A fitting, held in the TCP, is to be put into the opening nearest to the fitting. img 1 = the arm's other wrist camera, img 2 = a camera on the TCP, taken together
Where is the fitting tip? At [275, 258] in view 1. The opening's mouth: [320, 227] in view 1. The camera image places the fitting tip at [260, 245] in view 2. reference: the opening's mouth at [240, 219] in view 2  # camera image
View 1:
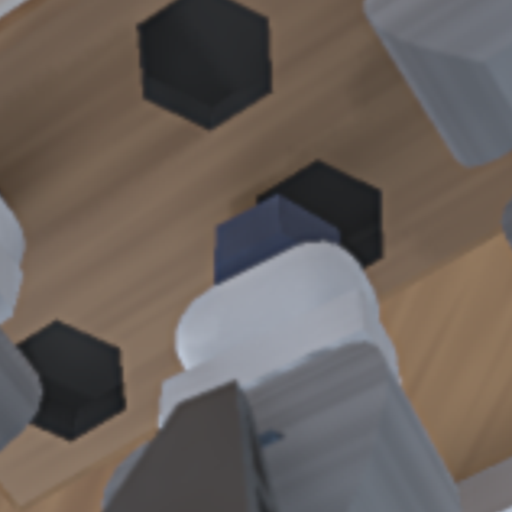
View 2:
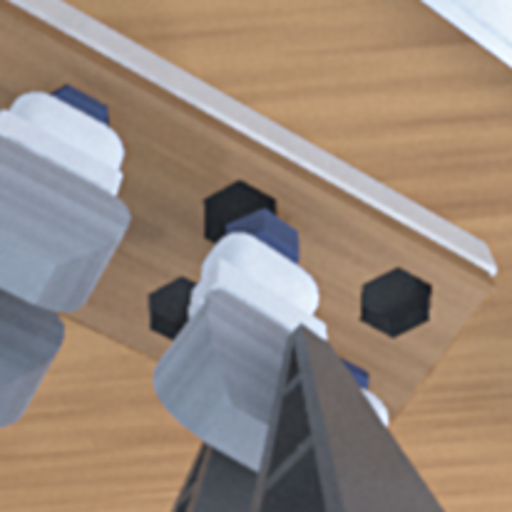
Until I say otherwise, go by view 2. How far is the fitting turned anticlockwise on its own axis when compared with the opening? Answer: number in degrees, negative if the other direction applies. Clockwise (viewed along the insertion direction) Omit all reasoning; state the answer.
-5.0
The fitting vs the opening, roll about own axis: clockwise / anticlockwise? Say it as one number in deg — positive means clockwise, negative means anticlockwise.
+5.0
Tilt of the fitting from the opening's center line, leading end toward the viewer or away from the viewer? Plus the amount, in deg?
0.0 degrees
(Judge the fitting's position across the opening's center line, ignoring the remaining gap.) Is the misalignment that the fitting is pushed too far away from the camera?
Yes
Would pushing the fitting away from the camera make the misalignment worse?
Yes
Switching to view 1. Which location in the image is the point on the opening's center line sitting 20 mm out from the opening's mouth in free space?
[325, 299]
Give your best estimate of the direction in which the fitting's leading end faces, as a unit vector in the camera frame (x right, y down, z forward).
[0.00, -0.51, 0.86]
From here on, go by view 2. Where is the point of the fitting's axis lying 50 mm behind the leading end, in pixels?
[258, 371]
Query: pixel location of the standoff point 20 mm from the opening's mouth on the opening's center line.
[237, 260]
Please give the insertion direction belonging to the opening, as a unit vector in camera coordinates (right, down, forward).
[0.00, -0.51, 0.86]
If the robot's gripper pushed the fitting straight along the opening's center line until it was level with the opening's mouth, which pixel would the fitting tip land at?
[261, 236]
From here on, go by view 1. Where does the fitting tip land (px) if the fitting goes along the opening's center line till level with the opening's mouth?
[275, 243]
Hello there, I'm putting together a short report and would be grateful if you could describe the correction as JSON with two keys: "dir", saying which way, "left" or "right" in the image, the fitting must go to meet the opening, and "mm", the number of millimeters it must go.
{"dir": "right", "mm": 5.3}
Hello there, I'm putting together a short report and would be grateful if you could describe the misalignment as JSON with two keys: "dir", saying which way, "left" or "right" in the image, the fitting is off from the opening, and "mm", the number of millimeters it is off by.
{"dir": "left", "mm": 5.3}
